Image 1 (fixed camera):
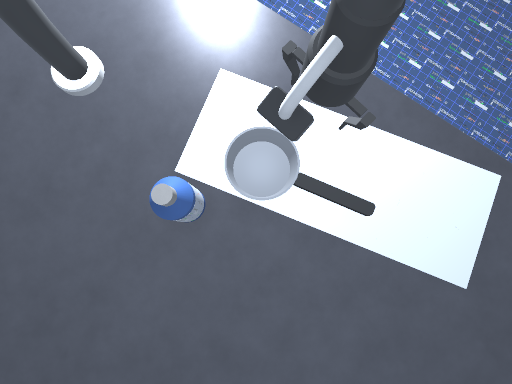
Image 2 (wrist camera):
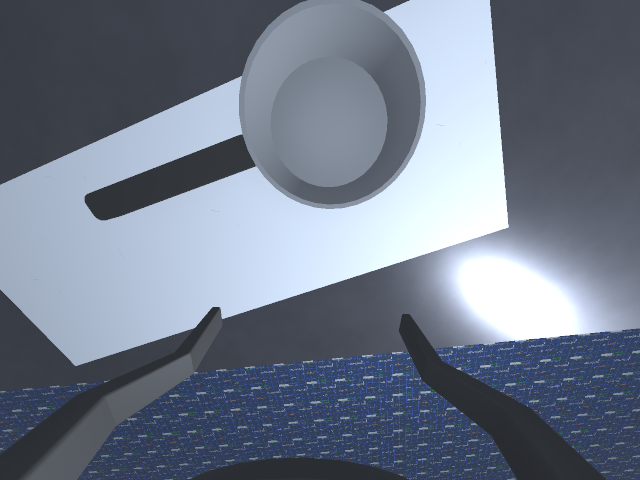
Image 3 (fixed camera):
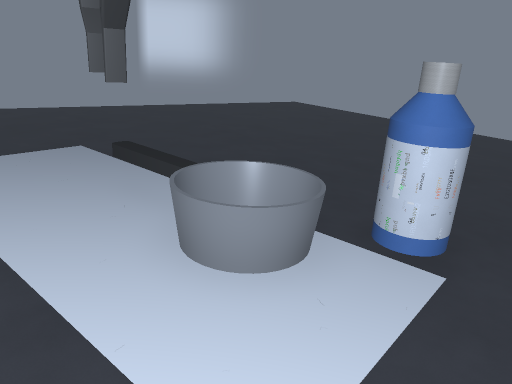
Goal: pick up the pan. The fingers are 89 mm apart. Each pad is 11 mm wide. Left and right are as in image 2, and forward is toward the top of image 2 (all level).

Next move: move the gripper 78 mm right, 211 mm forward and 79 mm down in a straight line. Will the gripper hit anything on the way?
Yes
